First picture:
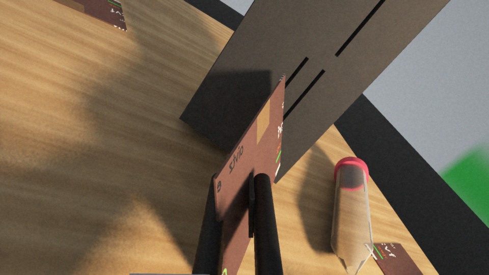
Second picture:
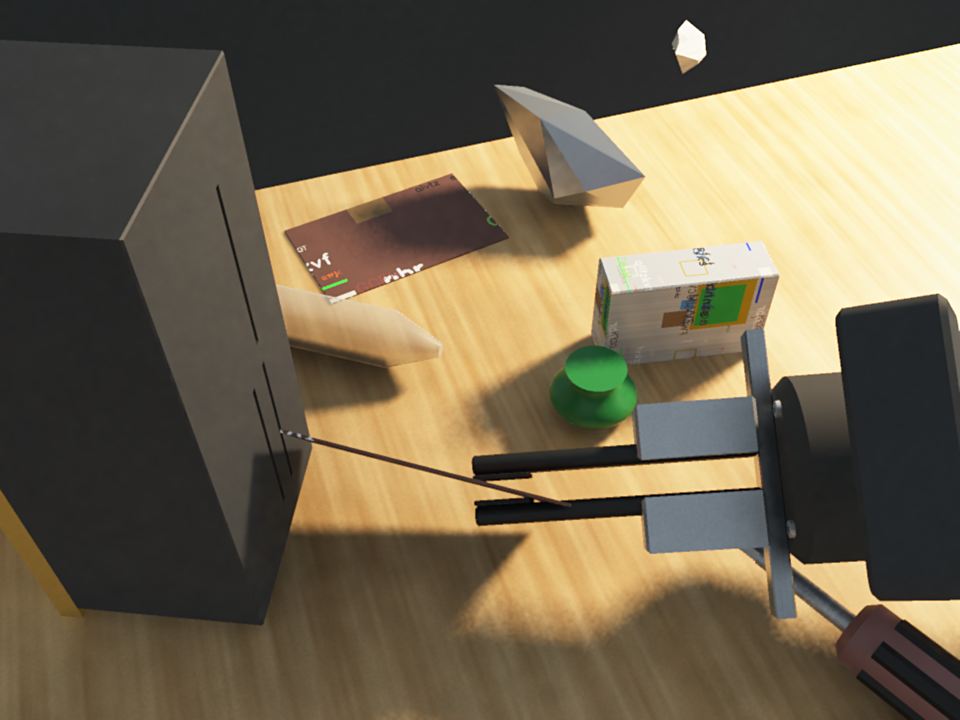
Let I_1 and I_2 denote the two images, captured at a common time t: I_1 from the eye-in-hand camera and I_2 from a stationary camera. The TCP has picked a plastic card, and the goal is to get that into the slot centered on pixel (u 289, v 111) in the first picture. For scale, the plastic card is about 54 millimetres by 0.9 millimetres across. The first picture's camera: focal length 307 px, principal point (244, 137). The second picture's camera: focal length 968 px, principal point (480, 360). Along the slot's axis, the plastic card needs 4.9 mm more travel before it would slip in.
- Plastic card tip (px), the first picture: (281, 123)
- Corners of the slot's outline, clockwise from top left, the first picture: (321, 69), (324, 72), (261, 147), (258, 145)
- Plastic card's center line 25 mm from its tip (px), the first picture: (270, 147)
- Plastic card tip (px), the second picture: (296, 436)
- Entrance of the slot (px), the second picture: (278, 422)
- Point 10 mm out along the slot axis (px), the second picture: (310, 425)
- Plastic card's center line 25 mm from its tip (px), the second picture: (373, 456)
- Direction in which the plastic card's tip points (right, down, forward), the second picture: [-0.97, -0.24, 0.03]
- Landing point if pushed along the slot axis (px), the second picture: (281, 435)
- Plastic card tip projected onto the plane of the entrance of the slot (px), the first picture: (282, 119)
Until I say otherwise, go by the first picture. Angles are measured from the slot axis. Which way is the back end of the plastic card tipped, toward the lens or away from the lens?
Away from the lens
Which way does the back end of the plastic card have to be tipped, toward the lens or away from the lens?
Toward the lens
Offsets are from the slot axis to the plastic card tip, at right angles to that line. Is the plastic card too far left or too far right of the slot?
left
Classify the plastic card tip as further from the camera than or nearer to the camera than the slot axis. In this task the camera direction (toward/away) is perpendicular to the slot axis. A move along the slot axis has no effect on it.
Further
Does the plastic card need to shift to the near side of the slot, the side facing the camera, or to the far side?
near
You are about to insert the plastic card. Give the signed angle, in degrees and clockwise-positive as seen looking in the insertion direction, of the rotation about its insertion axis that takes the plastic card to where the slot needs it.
+34°
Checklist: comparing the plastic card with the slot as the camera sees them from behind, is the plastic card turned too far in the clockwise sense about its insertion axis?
No
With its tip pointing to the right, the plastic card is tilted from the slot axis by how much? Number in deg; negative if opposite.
10
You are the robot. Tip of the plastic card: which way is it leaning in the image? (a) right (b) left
a
